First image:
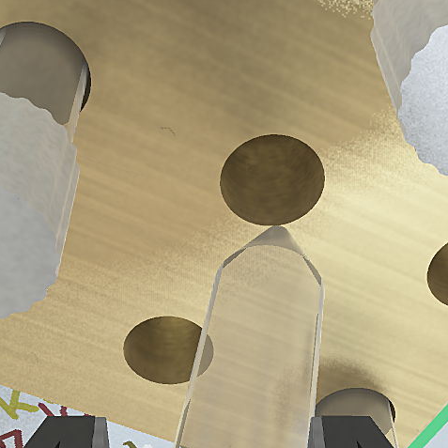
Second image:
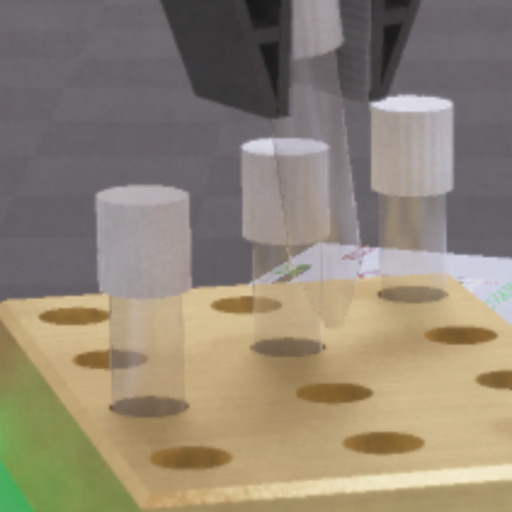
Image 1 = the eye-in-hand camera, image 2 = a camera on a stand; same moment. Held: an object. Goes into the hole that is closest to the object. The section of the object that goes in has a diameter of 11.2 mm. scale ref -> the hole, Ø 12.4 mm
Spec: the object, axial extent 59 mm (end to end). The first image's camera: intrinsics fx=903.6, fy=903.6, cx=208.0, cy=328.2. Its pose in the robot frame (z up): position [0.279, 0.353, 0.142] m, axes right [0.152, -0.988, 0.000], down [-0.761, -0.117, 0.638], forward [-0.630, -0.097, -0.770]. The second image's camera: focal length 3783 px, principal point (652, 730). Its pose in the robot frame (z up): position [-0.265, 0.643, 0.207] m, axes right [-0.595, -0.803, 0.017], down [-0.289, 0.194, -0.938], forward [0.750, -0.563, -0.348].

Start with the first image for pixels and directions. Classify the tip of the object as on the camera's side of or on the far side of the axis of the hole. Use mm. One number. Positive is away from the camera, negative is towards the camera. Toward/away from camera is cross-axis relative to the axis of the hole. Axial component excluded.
0.4
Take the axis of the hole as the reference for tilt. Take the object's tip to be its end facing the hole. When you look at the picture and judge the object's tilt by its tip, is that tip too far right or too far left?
The tip is too far right.
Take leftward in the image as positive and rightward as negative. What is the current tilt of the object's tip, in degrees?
-8°
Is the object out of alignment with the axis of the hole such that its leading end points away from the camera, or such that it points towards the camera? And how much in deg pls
Away, 1 degree
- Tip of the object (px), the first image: (277, 236)
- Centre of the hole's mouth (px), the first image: (272, 181)
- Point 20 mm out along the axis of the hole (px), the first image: (283, 283)
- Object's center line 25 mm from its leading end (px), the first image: (251, 393)
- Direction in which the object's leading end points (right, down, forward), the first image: [0.15, -0.63, 0.76]
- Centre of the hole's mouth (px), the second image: (334, 393)
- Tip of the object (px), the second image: (334, 326)
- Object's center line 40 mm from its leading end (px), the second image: (301, 77)
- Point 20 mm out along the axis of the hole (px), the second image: (332, 268)
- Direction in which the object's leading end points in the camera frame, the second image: [0.09, 0.89, 0.44]
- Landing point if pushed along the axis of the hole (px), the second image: (335, 393)
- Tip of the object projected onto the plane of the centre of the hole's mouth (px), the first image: (272, 184)
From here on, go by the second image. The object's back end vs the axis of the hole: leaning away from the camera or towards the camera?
Towards
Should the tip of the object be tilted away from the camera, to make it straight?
No
